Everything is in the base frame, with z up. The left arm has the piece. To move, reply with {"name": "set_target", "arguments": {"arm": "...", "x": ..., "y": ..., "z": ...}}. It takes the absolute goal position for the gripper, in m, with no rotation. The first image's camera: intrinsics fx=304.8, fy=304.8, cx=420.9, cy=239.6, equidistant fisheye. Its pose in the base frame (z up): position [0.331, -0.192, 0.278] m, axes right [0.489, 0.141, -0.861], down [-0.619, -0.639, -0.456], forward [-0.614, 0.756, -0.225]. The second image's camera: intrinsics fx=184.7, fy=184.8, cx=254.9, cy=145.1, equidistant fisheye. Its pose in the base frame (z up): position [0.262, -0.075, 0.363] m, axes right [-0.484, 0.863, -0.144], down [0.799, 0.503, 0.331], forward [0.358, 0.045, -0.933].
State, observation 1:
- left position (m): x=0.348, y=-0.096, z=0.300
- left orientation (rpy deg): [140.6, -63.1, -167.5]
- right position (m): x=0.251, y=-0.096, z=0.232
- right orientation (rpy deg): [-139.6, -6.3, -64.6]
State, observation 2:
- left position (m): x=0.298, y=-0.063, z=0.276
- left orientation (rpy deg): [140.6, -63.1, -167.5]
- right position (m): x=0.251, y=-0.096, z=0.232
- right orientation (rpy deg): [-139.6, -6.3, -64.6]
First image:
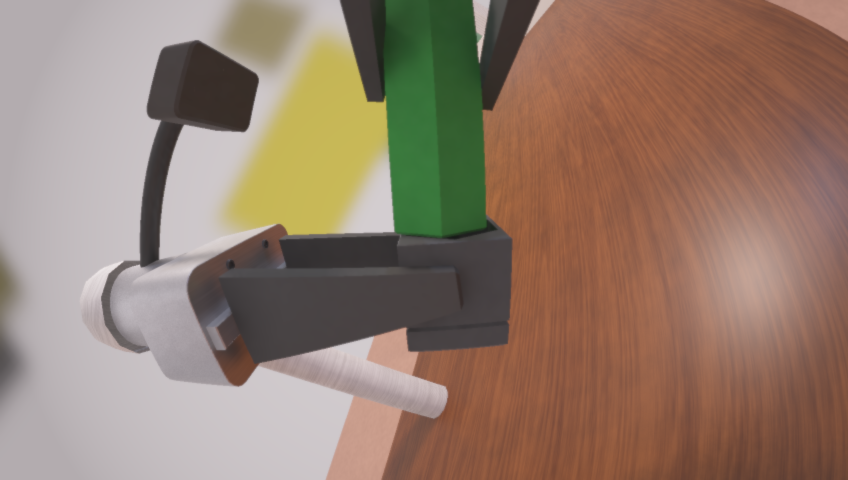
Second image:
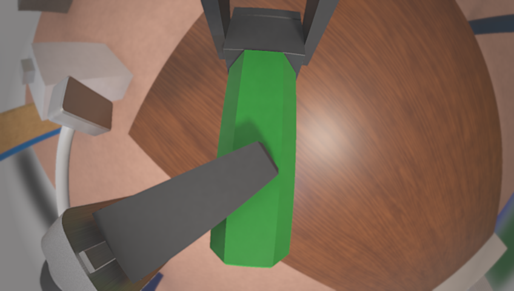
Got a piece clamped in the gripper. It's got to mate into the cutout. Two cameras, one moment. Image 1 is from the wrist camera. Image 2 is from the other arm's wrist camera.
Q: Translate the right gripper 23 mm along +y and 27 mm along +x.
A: {"name": "set_target", "arguments": {"arm": "right", "x": 0.278, "y": -0.073, "z": 0.232}}
